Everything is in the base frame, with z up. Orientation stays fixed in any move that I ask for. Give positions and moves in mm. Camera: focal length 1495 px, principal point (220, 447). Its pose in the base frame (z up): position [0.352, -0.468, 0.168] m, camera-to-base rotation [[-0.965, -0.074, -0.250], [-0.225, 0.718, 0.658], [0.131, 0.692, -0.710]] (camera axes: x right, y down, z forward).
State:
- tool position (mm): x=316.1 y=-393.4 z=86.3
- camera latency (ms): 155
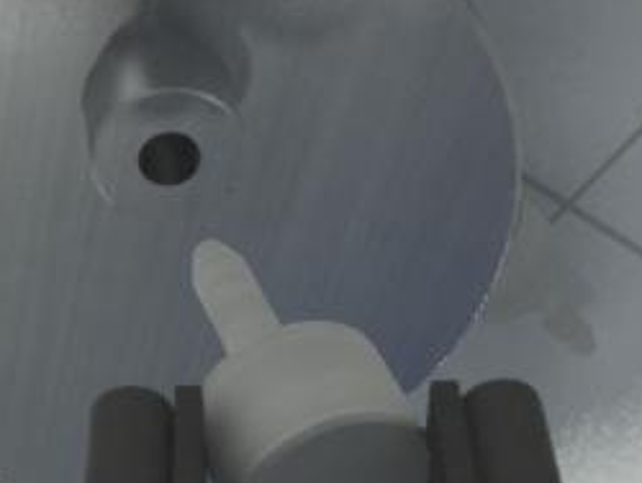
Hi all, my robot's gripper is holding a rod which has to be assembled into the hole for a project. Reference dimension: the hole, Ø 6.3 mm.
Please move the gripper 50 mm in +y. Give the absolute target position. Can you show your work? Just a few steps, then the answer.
Now at x=316.1 y=-393.4 z=86.3
Move by x=0.0 y=50.0 z=0.0
x: 316.1 + 0.0 = 316.1
y: -393.4 + 50.0 = -343.4
z: 86.3 + 0.0 = 86.3
Answer: x=316.1 y=-343.4 z=86.3
